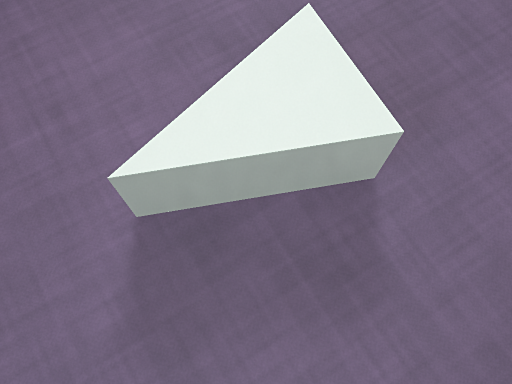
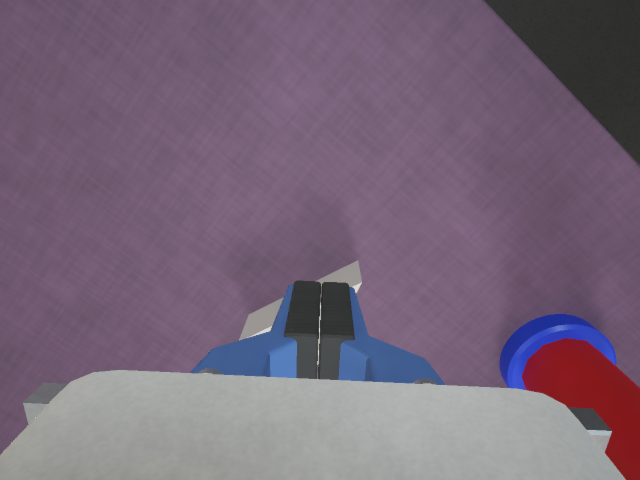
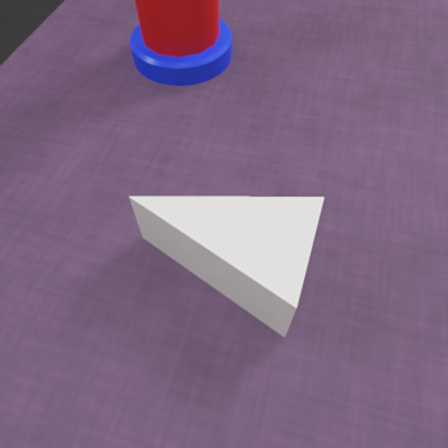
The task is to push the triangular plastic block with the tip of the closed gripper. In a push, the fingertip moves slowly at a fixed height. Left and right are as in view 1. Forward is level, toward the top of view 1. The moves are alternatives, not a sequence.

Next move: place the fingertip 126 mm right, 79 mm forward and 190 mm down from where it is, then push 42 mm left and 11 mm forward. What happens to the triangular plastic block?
It slides along with almost no turn.

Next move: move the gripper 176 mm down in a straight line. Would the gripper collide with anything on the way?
No.

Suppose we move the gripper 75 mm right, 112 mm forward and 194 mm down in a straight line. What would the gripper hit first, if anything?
The triangular plastic block

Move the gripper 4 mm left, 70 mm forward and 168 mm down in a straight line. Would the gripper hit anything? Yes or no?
Yes
